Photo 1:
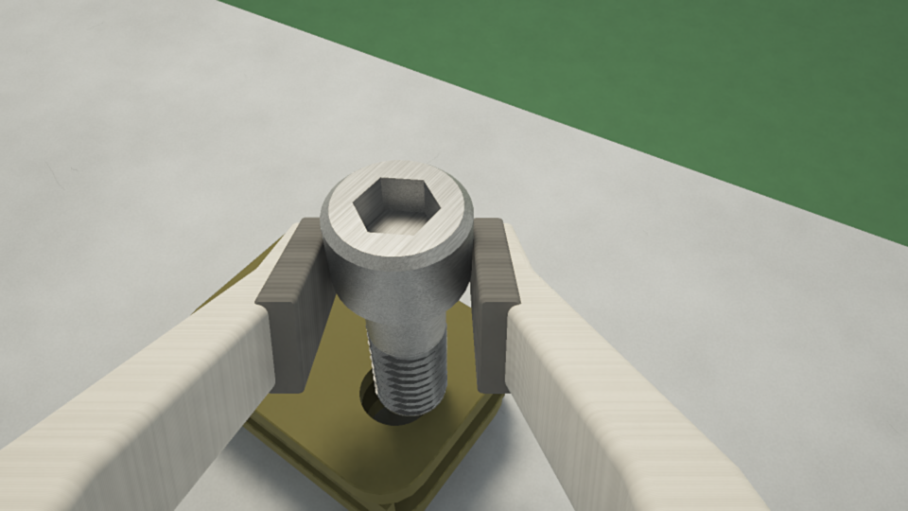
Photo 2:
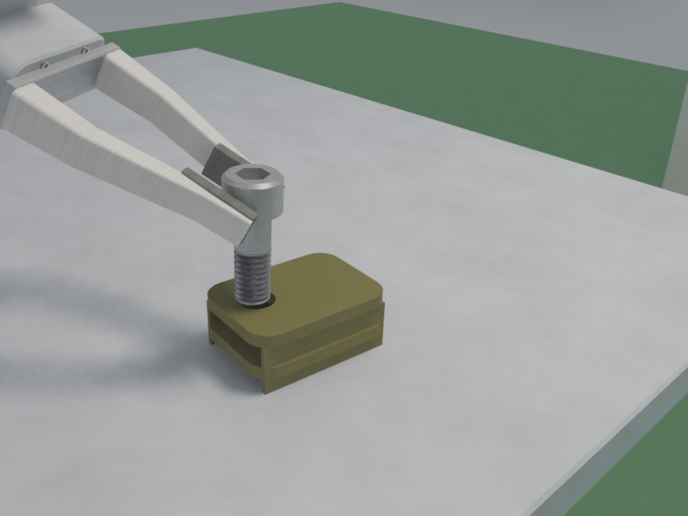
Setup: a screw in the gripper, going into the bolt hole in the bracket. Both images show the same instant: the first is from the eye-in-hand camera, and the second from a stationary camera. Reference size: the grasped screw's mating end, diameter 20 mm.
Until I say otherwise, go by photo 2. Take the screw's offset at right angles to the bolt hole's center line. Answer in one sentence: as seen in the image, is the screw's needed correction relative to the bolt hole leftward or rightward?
Its needed correction is rightward.

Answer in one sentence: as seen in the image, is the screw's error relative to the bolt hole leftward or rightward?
Its error is leftward.

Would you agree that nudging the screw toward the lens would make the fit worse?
Yes

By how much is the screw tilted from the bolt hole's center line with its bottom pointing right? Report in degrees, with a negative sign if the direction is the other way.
-2

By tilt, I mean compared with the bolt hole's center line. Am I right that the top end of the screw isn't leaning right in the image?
No

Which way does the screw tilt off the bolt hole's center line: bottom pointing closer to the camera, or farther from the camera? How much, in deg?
0°
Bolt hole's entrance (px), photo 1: [396, 391]
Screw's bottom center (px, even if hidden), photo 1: [411, 385]
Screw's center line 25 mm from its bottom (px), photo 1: [407, 334]
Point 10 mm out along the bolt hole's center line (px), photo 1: [394, 373]
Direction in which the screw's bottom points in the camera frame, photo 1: [0.00, 0.65, 0.76]
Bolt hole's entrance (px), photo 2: [256, 299]
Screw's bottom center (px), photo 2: [252, 296]
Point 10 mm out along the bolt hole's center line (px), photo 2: [256, 283]
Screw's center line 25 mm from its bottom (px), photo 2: [252, 255]
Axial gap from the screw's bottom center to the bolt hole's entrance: 3.9 mm
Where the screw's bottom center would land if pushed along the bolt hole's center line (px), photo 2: [252, 303]
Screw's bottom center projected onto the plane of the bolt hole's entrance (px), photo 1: [412, 392]
